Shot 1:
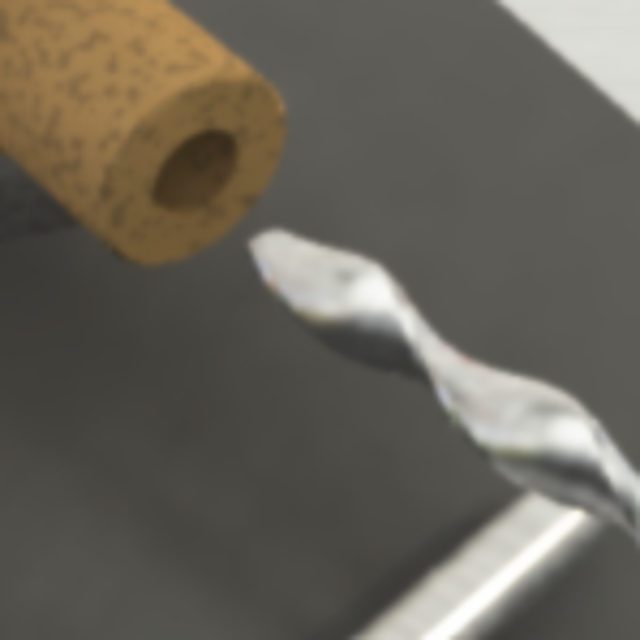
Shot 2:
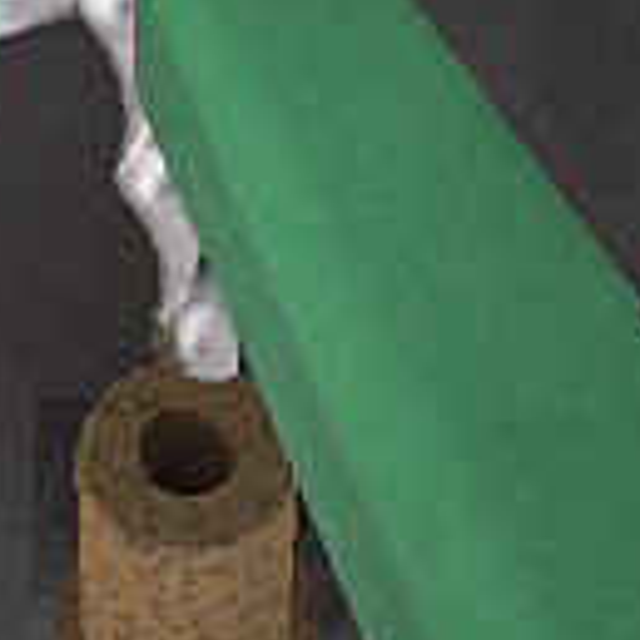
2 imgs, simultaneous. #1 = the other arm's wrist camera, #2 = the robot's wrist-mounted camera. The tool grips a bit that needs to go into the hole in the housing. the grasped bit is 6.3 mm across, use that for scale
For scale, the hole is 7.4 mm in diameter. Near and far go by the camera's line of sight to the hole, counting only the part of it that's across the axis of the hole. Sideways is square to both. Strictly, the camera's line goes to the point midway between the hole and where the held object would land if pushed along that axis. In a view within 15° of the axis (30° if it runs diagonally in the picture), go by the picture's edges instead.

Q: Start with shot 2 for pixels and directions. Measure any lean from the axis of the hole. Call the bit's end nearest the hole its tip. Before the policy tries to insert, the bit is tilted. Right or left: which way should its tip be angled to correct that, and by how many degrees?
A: Left, 8 degrees
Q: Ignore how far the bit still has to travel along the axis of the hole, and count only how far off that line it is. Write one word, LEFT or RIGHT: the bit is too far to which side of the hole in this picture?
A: RIGHT
